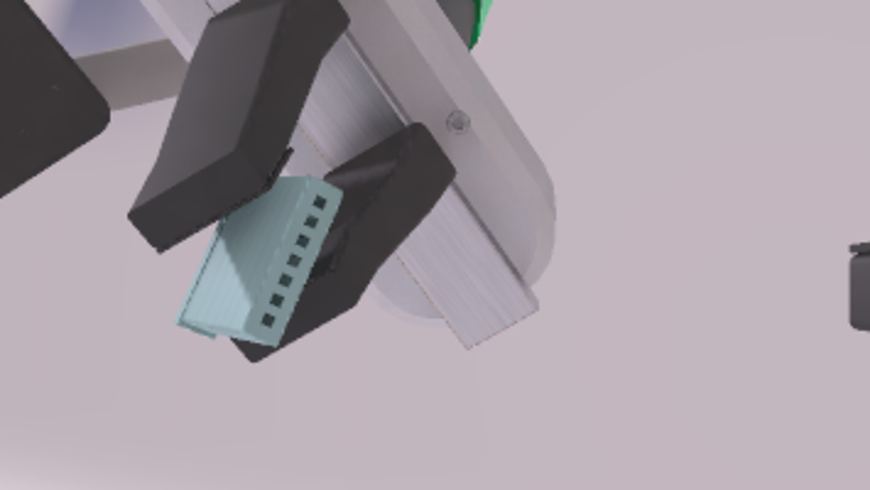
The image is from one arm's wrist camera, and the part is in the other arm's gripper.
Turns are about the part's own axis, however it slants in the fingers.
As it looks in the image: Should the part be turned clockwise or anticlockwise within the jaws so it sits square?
Clockwise
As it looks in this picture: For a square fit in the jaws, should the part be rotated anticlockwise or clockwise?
Clockwise
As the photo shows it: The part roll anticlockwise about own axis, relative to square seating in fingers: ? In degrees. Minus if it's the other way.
+28.0
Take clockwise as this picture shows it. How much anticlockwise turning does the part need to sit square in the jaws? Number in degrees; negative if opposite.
-28.0
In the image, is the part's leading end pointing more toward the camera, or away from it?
Toward
